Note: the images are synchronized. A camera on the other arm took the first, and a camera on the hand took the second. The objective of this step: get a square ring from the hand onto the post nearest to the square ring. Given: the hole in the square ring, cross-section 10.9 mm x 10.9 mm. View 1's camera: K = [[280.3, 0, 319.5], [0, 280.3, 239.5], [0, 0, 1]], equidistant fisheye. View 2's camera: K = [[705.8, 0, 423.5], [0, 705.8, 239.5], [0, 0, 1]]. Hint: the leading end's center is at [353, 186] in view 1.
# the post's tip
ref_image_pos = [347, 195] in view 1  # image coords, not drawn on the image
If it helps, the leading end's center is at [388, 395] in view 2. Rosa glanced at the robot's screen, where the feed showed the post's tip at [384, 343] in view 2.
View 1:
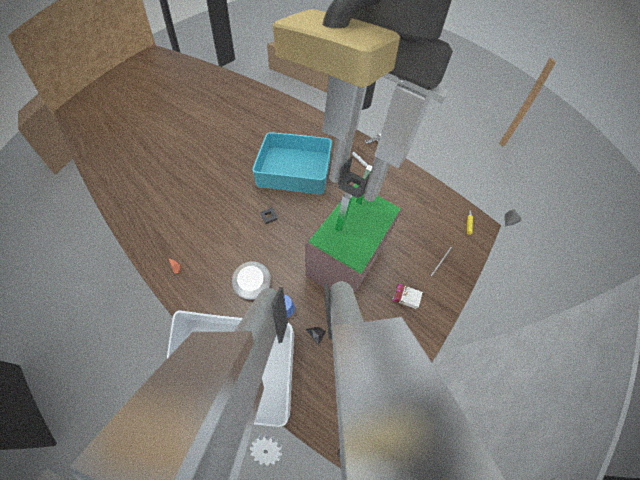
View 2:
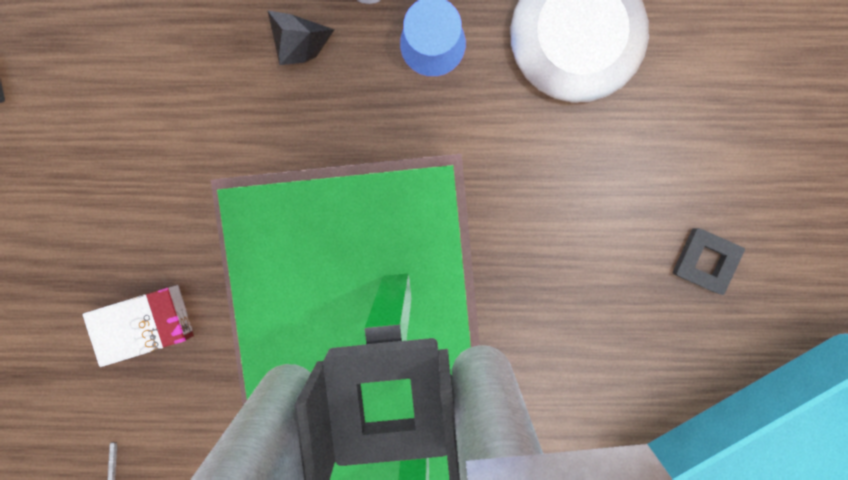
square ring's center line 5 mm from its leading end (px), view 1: [354, 183]
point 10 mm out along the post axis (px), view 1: [349, 189]
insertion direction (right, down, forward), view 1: [-0.09, 0.53, 0.85]
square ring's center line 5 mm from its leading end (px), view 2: [386, 404]
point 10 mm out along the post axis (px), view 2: [381, 357]
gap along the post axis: 4.8 mm
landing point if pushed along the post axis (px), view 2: [389, 387]
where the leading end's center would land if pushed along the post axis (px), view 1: [352, 190]

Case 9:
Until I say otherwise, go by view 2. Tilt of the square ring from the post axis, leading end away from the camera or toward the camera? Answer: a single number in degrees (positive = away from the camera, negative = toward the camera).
0

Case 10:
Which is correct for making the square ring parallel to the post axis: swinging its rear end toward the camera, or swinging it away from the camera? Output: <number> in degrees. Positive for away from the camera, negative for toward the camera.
0

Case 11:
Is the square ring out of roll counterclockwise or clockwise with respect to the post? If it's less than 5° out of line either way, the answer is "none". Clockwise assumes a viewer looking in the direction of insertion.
none

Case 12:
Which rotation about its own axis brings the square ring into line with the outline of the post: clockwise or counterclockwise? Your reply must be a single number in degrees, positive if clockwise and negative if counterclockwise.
0

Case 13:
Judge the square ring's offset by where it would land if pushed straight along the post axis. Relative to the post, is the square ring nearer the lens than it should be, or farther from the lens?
Farther

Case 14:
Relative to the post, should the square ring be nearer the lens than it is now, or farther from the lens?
Nearer

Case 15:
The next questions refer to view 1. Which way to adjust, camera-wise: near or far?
Near.
